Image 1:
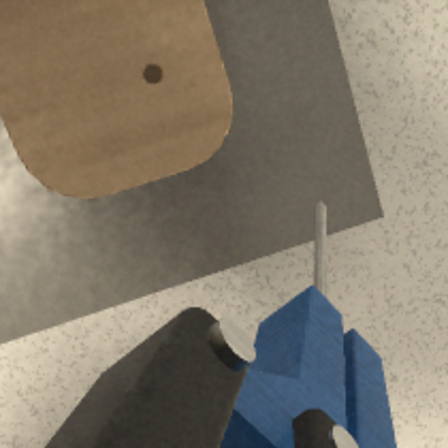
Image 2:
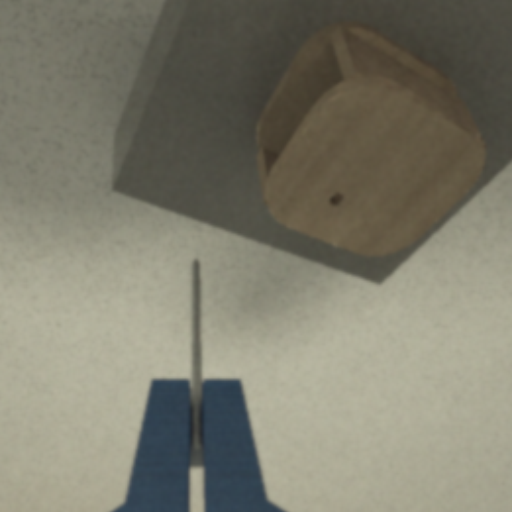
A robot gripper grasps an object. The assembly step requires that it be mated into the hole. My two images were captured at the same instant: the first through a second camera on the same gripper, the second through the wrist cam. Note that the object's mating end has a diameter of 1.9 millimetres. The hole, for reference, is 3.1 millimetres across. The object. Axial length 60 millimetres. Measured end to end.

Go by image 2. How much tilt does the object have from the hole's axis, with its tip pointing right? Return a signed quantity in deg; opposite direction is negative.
-1
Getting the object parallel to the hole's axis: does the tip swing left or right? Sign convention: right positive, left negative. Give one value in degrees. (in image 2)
+1
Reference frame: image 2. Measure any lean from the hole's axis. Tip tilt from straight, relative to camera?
17° away from the camera.
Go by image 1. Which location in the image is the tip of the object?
(320, 202)
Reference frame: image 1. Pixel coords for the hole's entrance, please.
(152, 74)
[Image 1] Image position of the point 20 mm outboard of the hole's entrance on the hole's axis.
(155, 79)
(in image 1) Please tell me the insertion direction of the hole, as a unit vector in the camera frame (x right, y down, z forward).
[-0.21, -0.36, 0.91]
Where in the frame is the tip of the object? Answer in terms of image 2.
(196, 258)
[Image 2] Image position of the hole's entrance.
(336, 199)
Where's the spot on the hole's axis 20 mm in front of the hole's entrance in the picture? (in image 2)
(353, 262)
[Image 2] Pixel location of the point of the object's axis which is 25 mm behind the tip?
(196, 321)
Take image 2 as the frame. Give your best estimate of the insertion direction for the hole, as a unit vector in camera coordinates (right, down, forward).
[-0.09, -0.86, 0.51]
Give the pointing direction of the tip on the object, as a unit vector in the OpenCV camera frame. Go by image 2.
[-0.06, -0.67, 0.74]
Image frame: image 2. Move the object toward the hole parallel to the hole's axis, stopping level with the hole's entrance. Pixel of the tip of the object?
(193, 223)
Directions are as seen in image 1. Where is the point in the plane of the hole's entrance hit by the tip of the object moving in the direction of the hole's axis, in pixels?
(309, 191)
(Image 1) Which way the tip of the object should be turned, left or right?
It should be turned to the left.
